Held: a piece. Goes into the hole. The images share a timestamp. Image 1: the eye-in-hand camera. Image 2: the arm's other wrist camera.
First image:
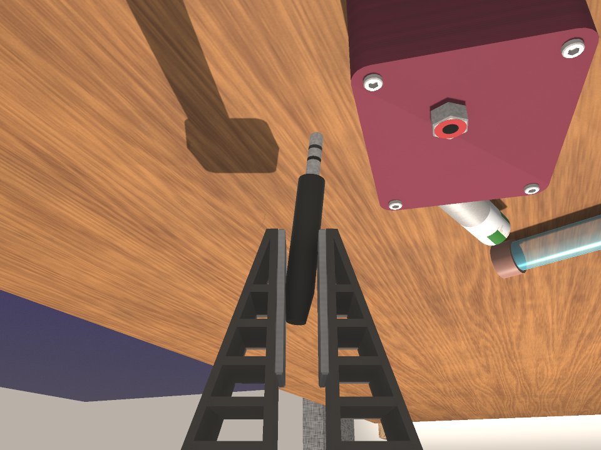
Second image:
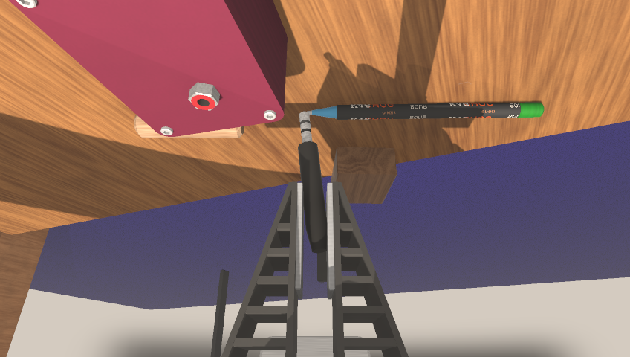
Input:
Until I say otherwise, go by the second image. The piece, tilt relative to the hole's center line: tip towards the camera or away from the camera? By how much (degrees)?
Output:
Away, 1°

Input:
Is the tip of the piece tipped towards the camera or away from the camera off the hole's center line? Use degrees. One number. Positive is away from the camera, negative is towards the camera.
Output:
1

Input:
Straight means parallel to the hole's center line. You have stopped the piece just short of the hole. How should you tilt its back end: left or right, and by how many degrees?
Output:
Left, 6°

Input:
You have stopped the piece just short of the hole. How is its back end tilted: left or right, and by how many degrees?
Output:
Right, 6°
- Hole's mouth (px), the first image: (450, 129)
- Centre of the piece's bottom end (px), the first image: (316, 135)
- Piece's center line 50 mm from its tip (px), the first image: (295, 322)
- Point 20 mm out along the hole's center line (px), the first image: (460, 194)
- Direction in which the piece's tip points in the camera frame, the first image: [0.10, -0.89, 0.44]
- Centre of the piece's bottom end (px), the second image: (304, 113)
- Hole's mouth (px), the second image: (203, 102)
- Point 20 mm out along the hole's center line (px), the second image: (195, 151)
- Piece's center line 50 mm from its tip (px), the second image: (319, 250)
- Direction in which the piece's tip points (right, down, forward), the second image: [-0.10, -0.89, 0.45]
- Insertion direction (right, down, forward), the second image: [0.00, -0.89, 0.45]
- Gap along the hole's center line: 0.0033 m
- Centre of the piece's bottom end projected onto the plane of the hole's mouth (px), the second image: (304, 105)
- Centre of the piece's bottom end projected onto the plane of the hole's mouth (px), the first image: (316, 124)
